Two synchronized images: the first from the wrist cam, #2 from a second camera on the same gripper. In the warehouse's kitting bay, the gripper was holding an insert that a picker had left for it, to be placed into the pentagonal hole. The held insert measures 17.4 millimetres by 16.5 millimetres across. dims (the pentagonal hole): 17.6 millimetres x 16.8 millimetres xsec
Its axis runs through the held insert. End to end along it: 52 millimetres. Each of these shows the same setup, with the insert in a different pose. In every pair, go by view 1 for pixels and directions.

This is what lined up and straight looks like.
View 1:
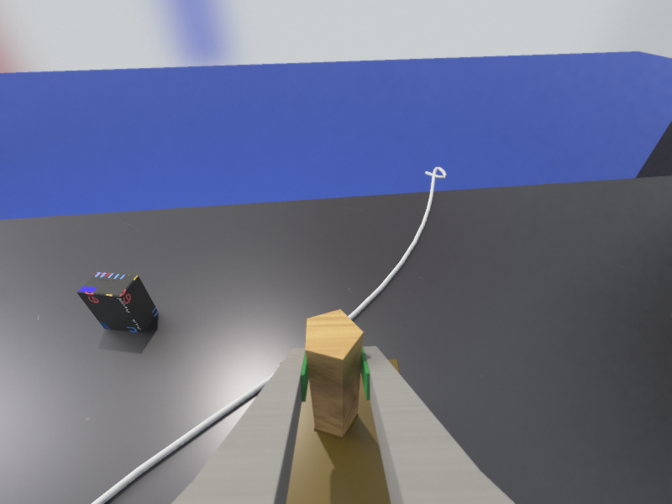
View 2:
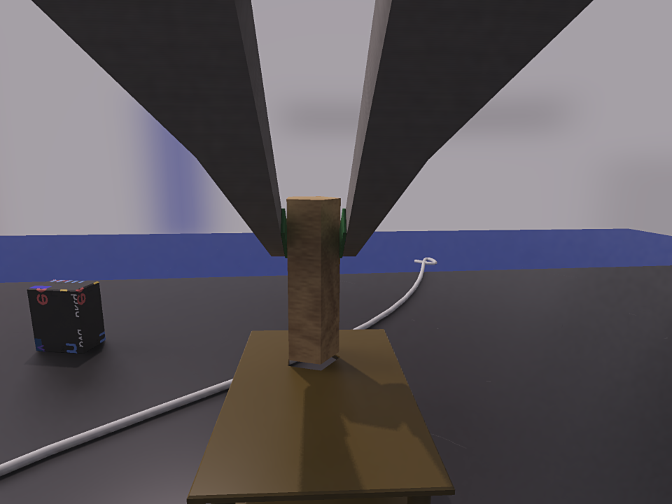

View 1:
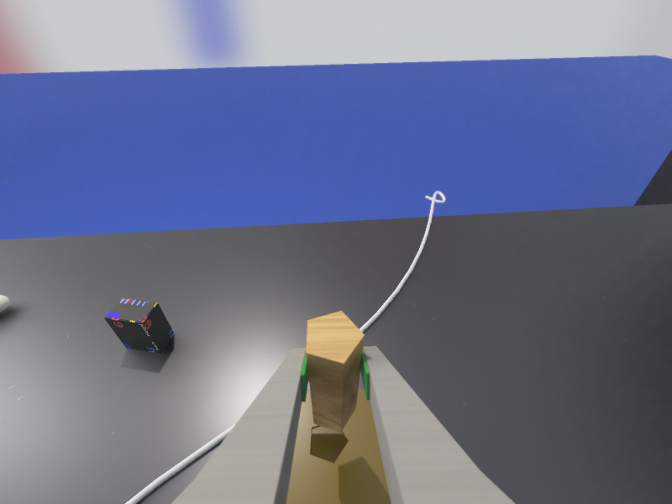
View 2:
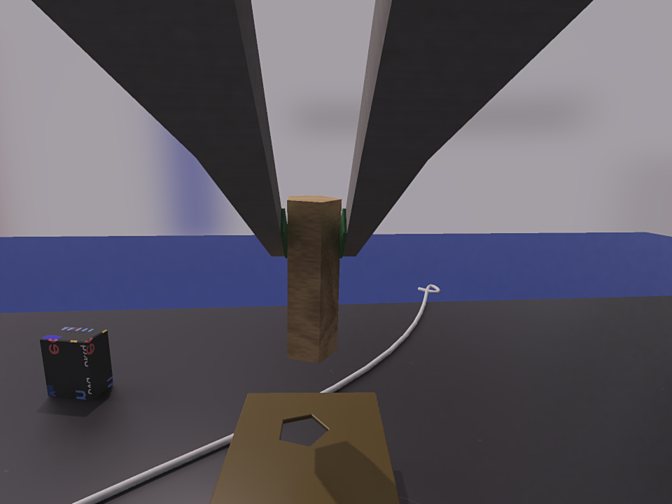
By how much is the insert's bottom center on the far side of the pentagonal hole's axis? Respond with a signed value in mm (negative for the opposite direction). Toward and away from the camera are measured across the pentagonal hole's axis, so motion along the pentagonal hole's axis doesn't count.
1
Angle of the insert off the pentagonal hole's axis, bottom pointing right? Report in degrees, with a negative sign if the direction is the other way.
-1
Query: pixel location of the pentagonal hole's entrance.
(327, 440)
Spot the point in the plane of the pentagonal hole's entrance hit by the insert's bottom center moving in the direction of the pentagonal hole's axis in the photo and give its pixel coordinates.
(334, 438)
